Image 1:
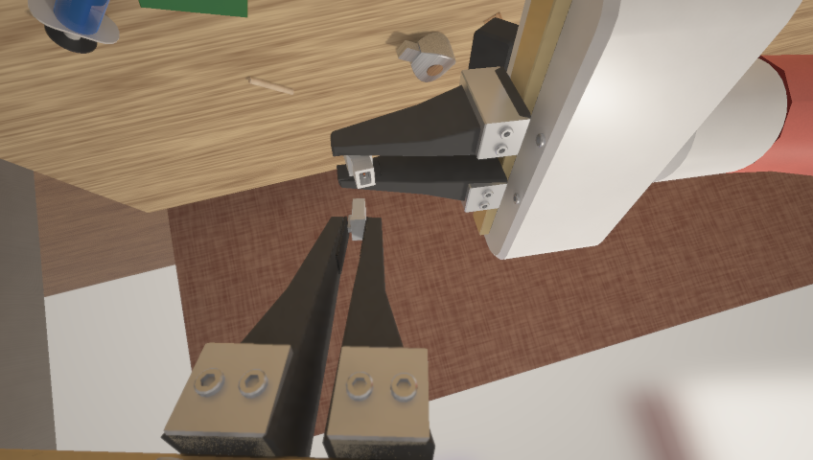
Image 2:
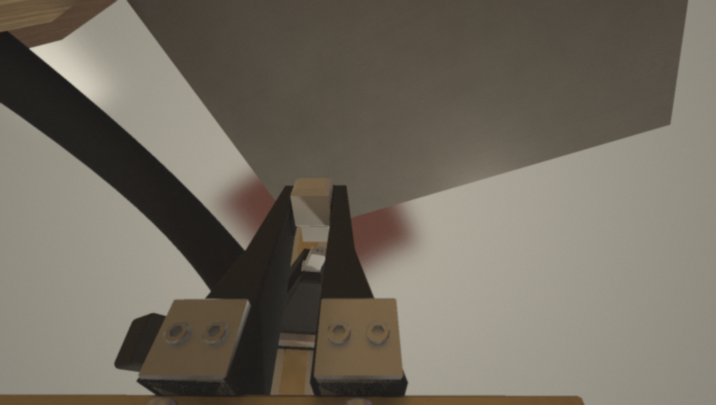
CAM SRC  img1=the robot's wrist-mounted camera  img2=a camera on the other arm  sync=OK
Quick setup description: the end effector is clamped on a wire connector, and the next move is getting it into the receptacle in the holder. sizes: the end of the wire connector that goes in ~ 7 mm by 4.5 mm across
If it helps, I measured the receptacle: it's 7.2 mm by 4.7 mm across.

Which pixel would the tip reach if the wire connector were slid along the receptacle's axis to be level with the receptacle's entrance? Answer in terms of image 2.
[316, 225]
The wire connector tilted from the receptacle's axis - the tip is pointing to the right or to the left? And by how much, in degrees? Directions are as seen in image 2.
Right, 18 degrees
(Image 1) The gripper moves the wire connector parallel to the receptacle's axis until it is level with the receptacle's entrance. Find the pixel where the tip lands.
[351, 180]
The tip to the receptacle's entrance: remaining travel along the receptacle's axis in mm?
14 mm
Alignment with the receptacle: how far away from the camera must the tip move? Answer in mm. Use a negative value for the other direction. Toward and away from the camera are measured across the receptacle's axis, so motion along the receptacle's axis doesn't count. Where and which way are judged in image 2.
-6
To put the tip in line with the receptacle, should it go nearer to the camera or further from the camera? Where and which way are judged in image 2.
Nearer
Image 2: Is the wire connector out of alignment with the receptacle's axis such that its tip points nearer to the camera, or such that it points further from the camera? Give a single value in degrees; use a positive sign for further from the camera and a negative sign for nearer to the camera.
-16
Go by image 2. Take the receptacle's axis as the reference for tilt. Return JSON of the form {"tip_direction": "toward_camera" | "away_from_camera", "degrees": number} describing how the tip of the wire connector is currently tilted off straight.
{"tip_direction": "toward_camera", "degrees": 16}
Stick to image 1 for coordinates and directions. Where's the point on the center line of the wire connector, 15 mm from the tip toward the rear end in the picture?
[358, 228]
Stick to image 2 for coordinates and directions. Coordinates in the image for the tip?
[319, 250]
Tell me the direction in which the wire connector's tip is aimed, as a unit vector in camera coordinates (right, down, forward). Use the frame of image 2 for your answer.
[0.34, -0.63, -0.70]
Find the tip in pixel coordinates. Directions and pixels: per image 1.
[359, 206]
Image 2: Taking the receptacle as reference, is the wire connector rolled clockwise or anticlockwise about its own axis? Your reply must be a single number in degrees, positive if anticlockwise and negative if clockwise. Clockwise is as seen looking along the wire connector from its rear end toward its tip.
-3
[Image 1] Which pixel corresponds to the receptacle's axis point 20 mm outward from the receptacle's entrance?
[378, 216]
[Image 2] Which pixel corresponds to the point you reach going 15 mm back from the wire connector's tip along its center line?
[311, 267]
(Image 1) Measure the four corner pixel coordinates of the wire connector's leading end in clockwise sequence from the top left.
[352, 198], [364, 197], [366, 213], [354, 214]
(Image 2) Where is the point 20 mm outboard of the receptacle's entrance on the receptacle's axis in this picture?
[321, 270]
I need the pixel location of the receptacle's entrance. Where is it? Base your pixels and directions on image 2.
[317, 235]
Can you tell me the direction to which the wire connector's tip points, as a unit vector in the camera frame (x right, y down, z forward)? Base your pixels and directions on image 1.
[-0.09, -0.56, 0.82]
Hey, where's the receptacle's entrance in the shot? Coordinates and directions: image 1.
[365, 178]
